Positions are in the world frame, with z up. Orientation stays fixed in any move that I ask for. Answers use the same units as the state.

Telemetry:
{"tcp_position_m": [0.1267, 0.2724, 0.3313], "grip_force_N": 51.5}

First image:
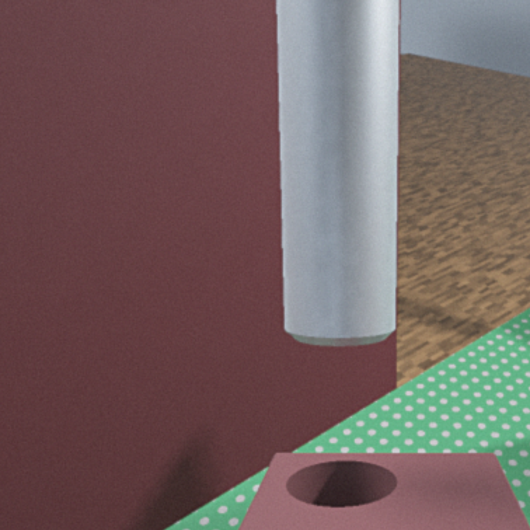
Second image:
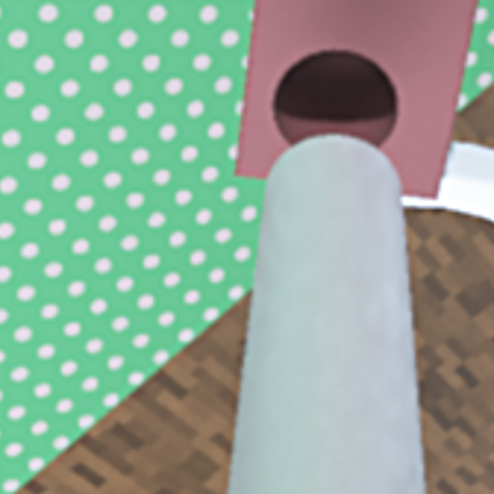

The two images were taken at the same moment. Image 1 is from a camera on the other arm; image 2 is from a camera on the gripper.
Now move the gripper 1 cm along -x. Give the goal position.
[0.1167, 0.2724, 0.3313]
